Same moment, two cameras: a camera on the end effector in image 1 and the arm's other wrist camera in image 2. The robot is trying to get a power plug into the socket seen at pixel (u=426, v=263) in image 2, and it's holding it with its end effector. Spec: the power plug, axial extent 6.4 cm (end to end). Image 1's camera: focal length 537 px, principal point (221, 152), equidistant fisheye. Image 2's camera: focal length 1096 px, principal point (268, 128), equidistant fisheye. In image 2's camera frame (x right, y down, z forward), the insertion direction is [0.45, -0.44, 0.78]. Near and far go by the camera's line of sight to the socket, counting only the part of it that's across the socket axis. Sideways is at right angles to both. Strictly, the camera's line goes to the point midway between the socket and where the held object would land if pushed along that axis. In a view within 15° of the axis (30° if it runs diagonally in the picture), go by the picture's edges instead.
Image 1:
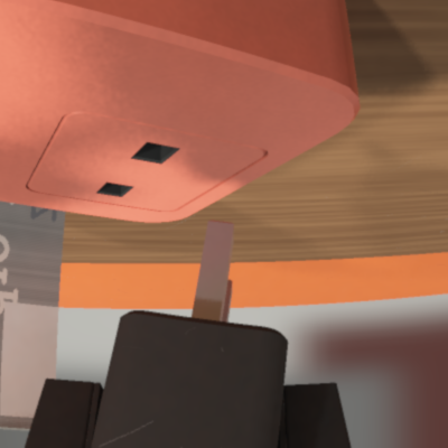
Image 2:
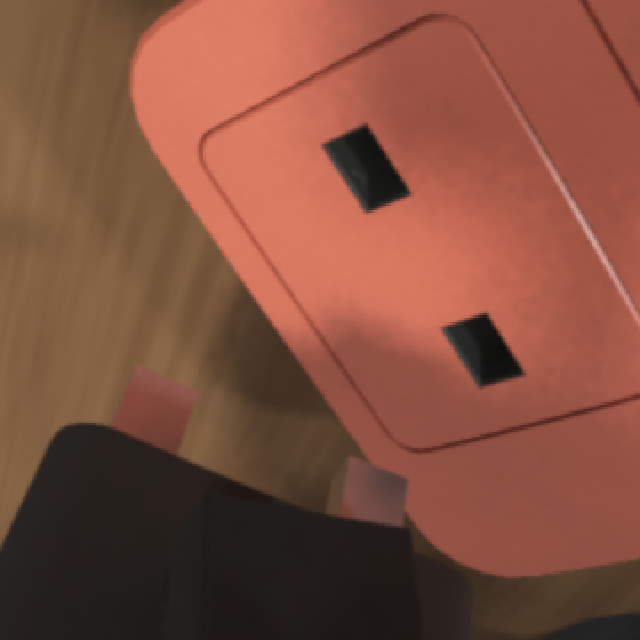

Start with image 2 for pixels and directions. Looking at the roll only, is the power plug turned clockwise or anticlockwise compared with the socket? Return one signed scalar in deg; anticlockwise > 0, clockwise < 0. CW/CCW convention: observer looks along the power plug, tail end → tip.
30
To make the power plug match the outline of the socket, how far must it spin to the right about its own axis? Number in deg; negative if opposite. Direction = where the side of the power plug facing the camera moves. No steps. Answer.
30
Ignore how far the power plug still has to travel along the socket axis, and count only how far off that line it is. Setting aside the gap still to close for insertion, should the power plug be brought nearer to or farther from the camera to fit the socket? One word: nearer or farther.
nearer
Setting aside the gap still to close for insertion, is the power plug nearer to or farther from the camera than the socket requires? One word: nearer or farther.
farther
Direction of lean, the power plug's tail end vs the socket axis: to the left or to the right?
Right
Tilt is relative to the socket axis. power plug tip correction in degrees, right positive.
15
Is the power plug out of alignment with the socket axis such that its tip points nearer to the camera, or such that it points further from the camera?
Further
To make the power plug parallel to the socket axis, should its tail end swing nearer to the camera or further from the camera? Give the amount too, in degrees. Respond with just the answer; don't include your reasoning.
Further, 8 degrees
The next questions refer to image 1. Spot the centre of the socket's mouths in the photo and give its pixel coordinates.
(132, 173)
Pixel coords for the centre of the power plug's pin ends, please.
(222, 259)
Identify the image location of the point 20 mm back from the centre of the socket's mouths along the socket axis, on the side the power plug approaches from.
(127, 283)
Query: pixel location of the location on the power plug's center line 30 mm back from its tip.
(195, 427)
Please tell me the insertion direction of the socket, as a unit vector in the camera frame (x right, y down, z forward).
[0.00, -0.93, 0.37]
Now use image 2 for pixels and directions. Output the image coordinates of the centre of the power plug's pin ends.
(267, 433)
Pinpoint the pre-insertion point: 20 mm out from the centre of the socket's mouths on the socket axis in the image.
(342, 392)
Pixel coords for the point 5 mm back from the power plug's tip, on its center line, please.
(258, 469)
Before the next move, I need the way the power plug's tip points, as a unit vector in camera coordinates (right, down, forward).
[0.17, -0.46, 0.87]
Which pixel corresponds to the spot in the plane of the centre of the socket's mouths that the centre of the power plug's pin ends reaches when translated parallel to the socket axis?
(332, 343)
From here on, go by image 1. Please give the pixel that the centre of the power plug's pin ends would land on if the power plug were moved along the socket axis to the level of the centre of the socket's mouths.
(221, 179)
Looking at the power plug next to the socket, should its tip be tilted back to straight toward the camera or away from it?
Its tip should be tilted back toward the camera.
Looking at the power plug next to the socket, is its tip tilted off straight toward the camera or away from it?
Its tip is tilted off away from the camera.
